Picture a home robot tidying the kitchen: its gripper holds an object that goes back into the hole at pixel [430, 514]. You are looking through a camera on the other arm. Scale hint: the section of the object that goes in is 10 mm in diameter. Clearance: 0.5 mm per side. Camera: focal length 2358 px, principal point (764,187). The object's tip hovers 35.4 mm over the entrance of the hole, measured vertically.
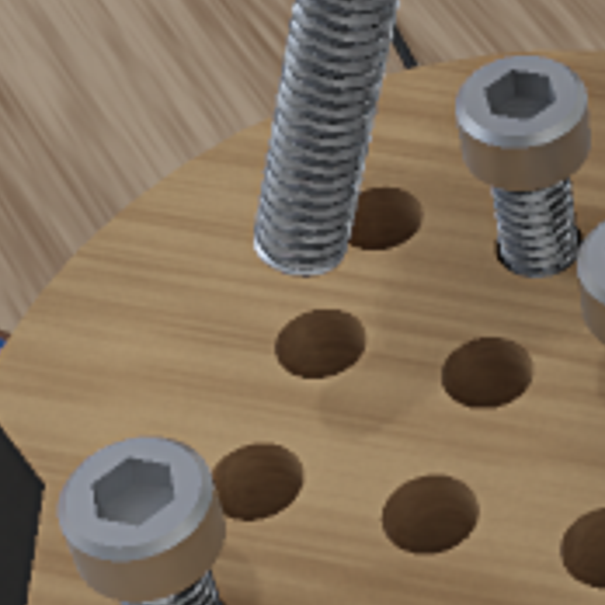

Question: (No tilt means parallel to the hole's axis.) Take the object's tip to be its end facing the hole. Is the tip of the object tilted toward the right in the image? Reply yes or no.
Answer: no
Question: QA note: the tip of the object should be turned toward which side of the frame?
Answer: Right
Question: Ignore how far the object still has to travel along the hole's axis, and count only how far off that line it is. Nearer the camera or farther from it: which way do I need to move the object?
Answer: Nearer the camera.
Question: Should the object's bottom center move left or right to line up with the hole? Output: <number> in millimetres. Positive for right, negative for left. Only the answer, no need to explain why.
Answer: 7.6
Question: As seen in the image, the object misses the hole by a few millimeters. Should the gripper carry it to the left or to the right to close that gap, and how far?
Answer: To the right, 7.6 mm
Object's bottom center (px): (299,246)
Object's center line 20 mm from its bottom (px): (326,105)
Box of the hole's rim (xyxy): [381, 474, 479, 554]
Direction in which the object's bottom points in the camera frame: [-0.26, 0.72, 0.65]
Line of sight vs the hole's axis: 37 degrees
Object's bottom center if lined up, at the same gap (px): (389,309)
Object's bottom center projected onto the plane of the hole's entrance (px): (347,452)
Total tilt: 17 degrees
